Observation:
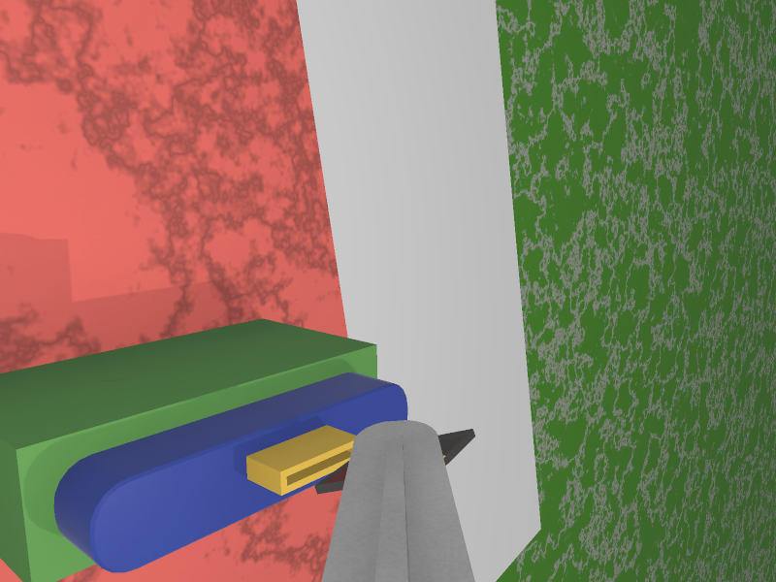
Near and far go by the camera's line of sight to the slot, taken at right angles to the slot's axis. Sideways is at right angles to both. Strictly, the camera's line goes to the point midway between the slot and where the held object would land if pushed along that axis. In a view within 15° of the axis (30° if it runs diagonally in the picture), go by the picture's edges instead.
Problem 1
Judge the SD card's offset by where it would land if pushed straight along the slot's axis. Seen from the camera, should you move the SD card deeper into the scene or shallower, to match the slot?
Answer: Deeper

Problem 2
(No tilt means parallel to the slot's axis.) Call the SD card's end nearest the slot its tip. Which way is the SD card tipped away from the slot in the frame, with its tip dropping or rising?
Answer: dropping

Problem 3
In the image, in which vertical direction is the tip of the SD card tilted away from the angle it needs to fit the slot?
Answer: Down

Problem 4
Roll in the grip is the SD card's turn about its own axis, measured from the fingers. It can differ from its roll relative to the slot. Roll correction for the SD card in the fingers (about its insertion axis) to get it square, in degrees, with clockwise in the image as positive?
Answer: -8°
